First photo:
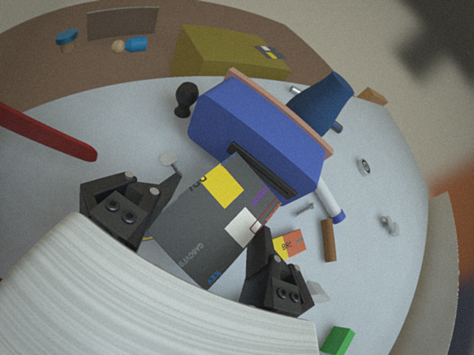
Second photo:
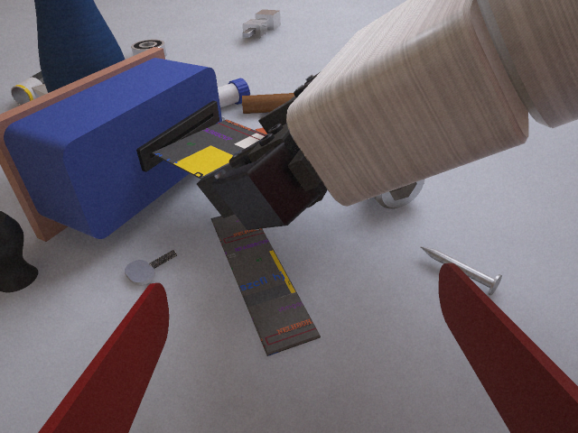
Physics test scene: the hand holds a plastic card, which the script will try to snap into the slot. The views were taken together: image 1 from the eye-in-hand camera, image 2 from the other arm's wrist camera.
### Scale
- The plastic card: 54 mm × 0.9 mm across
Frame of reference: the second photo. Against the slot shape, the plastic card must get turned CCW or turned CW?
CCW
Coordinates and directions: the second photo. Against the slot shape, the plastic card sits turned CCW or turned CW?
CW
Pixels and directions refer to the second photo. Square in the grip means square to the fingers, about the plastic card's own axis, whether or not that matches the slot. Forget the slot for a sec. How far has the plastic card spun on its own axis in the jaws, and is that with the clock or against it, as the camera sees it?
2 degrees with the clock
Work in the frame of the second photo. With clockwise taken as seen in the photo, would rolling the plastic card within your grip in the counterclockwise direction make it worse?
No
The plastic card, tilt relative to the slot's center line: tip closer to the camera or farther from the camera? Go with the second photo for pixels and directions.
farther
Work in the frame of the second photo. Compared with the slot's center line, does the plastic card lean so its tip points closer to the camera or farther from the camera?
farther
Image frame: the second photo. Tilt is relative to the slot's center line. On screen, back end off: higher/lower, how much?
Lower, 7°
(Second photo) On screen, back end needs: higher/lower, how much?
Higher, 7°
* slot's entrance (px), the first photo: [261, 173]
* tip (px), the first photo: [259, 177]
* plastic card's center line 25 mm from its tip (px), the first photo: [239, 197]
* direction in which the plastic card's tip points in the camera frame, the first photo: [0.62, -0.55, 0.56]
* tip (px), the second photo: [191, 135]
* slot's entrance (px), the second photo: [184, 134]
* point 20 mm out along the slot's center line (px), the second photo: [212, 141]
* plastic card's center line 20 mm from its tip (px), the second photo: [215, 146]
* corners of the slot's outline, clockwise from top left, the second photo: [150, 154], [212, 113], [213, 116], [151, 158]
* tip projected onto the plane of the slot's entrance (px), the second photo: [184, 133]
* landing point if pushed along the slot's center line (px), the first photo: [262, 173]
